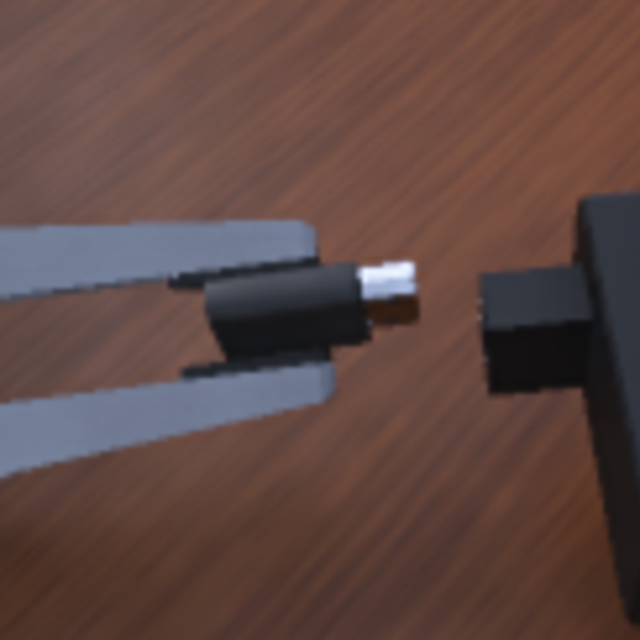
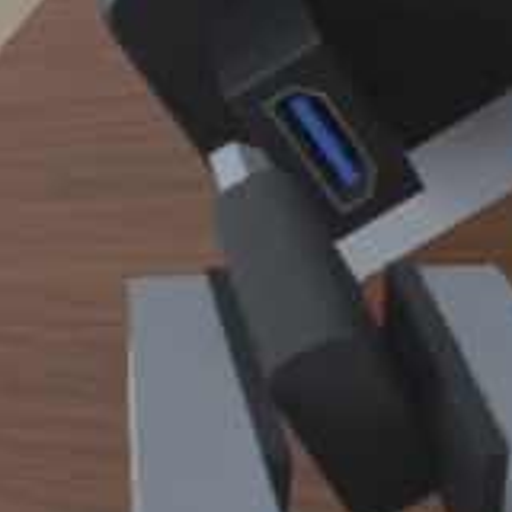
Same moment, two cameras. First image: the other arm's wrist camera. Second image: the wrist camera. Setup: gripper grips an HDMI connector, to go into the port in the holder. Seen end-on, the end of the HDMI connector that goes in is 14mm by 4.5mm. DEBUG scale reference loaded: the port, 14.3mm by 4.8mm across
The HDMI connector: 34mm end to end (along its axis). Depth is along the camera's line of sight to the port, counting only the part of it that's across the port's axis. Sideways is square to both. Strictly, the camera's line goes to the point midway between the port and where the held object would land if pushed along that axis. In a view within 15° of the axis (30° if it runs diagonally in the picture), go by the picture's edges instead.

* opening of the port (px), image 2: (326, 145)

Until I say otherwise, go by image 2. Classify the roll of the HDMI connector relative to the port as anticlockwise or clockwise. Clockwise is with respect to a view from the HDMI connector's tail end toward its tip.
clockwise

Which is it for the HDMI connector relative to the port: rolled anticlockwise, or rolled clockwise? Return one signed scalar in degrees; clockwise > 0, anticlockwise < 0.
4
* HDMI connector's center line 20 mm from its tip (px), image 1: (300, 311)
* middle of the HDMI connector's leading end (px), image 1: (417, 296)
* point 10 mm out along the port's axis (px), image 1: (425, 343)

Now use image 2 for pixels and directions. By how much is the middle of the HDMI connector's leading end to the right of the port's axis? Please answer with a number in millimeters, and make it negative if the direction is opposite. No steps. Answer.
-7.5

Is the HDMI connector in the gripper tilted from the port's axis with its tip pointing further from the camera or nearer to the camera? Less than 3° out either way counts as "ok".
ok
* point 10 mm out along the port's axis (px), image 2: (349, 193)
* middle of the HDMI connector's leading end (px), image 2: (265, 198)
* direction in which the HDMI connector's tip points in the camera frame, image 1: [0.99, -0.13, -0.02]
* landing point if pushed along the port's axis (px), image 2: (246, 147)
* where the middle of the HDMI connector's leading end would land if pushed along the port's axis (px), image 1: (478, 290)
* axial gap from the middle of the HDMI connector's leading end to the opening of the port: 10.5 mm
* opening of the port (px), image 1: (483, 337)
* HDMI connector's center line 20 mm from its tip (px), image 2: (312, 320)
